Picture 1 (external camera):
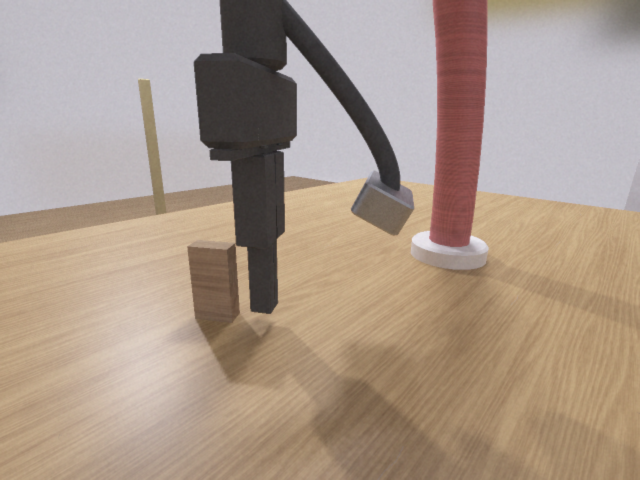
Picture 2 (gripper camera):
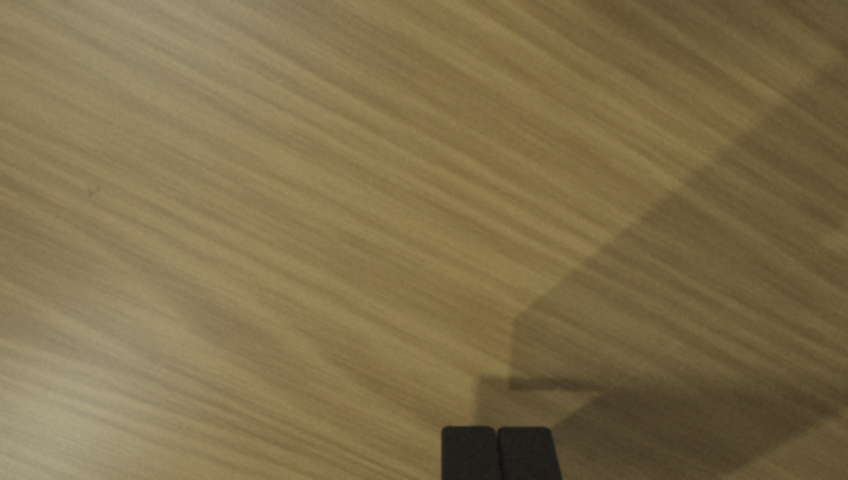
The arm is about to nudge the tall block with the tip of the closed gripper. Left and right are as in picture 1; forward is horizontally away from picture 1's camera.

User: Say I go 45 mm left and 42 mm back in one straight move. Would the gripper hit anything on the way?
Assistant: Yes.
